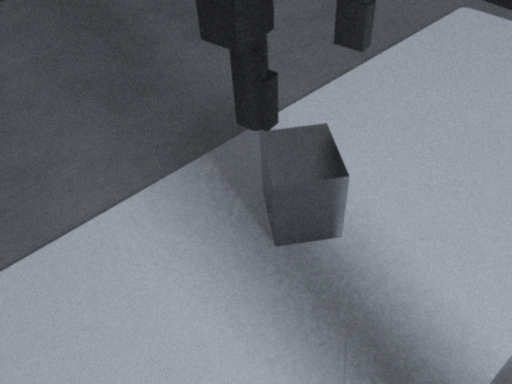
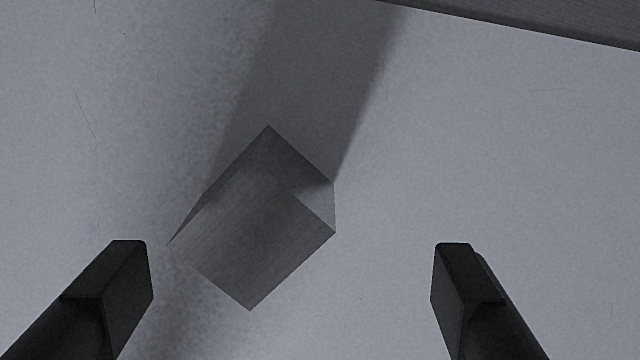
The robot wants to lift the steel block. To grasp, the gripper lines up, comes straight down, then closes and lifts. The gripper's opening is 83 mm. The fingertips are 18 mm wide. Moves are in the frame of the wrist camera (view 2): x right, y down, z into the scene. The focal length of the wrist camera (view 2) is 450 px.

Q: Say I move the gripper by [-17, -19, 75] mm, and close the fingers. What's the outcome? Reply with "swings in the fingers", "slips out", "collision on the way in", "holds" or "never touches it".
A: holds

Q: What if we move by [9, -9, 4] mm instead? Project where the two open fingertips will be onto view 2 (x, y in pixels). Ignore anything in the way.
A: [185, 237] and [459, 239]

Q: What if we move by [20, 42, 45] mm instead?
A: [243, 354] and [454, 356]

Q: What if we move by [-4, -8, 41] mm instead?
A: [181, 229] and [396, 231]

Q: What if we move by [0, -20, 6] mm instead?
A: [157, 200] and [427, 202]

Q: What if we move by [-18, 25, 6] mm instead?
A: [99, 348] and [369, 351]

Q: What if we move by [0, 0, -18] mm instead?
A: [123, 285] and [450, 288]

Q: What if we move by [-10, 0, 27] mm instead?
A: [150, 256] and [384, 258]

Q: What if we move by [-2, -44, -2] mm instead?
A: [141, 119] and [427, 121]
